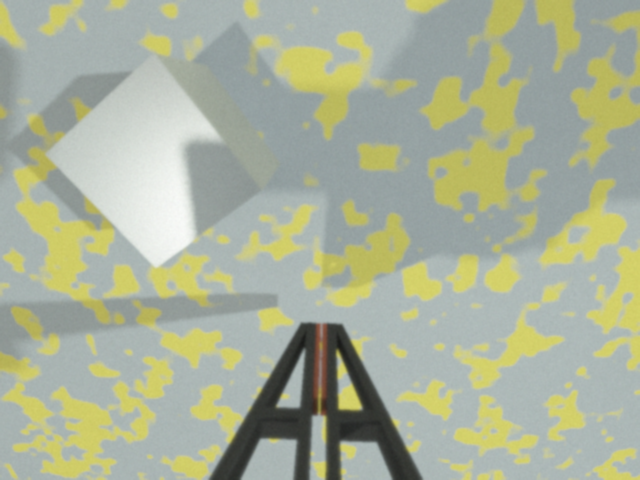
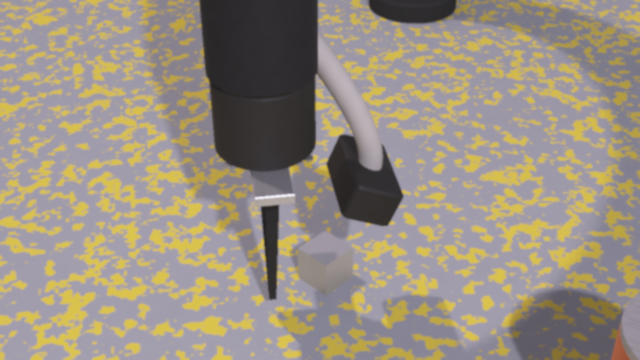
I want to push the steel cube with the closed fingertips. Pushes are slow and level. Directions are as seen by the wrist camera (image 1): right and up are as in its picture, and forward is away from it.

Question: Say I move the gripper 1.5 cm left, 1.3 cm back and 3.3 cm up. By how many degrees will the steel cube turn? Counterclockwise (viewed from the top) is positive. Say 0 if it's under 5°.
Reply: 14

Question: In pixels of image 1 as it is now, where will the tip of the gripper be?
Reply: (244, 178)

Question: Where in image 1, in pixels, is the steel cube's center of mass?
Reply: (183, 159)
